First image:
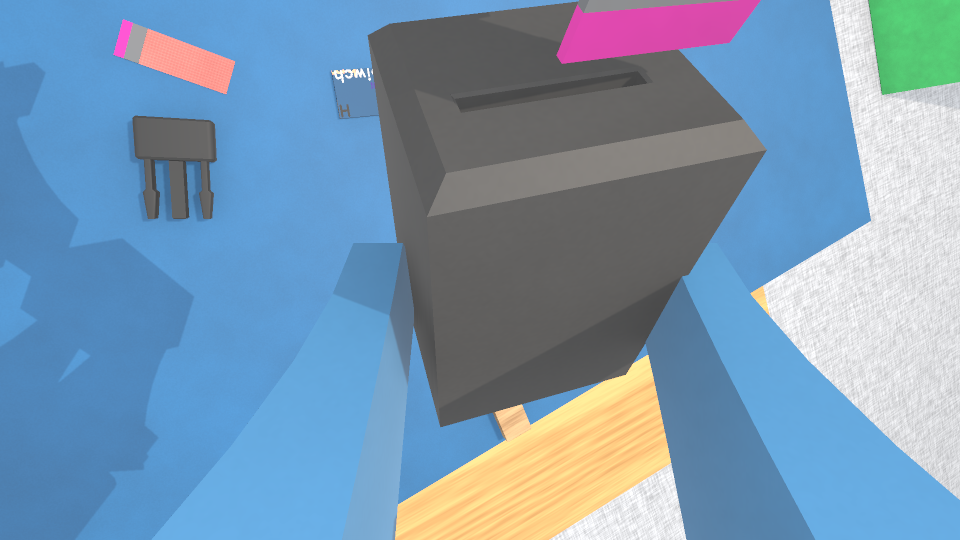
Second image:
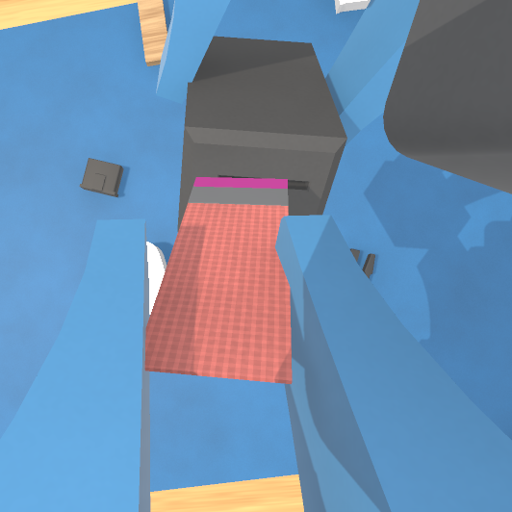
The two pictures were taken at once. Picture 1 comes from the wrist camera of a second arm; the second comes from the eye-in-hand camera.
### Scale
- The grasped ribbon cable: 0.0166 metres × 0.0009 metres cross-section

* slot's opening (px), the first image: (554, 88)
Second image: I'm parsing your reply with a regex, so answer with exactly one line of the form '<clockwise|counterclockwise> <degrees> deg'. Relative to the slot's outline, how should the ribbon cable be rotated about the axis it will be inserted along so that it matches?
clockwise 7 deg
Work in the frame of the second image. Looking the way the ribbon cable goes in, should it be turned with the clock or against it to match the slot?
With it
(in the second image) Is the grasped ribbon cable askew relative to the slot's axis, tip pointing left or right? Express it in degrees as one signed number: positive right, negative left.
5
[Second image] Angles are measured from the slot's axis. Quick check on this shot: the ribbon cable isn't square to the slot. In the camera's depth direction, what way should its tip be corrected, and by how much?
Toward the camera, 11°
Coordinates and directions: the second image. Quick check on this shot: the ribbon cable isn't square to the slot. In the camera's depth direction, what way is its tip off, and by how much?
Away from the camera, 11°
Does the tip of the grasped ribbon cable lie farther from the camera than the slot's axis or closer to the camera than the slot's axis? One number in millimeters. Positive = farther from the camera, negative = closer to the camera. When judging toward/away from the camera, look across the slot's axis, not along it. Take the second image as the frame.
-5
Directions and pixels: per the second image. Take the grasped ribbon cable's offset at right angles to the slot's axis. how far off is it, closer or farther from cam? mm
closer, 5 mm
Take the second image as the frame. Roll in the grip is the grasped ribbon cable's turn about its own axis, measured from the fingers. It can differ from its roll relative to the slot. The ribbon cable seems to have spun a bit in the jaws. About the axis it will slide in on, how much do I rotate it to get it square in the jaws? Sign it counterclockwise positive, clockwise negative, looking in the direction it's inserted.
-3°
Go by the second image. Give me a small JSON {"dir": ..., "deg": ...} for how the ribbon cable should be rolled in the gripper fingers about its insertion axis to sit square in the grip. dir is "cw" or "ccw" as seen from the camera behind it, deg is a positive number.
{"dir": "cw", "deg": 3}
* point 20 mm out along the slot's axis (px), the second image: (272, 253)
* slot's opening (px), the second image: (263, 183)
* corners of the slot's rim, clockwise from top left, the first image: (454, 95), (638, 68), (649, 81), (461, 110)
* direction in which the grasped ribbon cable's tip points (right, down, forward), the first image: [-0.21, 0.48, 0.85]
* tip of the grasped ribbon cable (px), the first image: (649, 48)
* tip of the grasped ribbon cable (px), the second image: (241, 180)
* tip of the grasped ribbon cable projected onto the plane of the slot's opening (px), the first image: (629, 108)
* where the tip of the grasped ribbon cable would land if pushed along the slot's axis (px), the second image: (239, 163)
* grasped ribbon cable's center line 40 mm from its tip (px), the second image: (218, 325)
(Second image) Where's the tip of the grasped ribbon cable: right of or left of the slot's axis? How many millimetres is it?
left, 4 mm
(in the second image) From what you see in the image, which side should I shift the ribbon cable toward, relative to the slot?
The right
